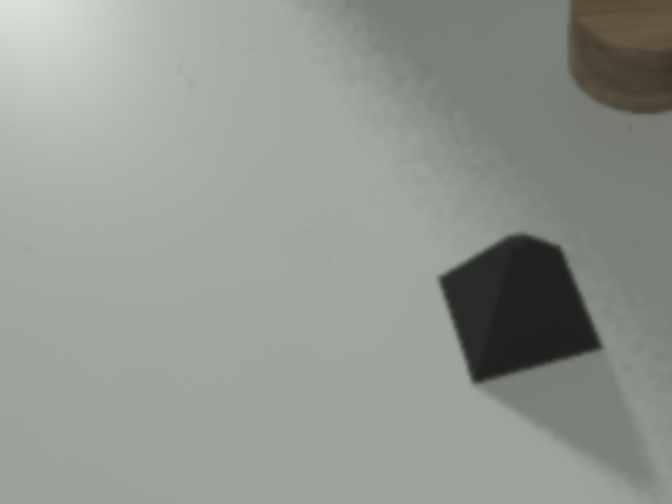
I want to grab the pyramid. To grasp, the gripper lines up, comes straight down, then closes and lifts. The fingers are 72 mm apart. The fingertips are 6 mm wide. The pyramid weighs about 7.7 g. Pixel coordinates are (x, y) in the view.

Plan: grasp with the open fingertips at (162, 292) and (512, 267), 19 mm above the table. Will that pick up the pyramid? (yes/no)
no
